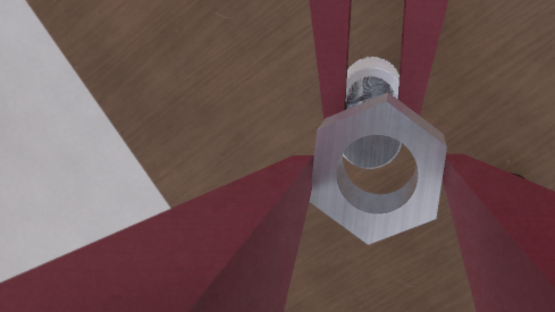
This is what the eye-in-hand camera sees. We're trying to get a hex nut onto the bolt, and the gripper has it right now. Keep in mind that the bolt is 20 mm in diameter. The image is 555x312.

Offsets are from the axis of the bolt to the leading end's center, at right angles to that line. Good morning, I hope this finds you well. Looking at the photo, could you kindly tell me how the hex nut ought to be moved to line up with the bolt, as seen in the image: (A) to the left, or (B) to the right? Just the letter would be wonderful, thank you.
A
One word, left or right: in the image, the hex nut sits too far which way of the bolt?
right
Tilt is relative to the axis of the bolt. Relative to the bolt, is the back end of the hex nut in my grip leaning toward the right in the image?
No
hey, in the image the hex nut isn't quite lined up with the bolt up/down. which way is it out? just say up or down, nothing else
down
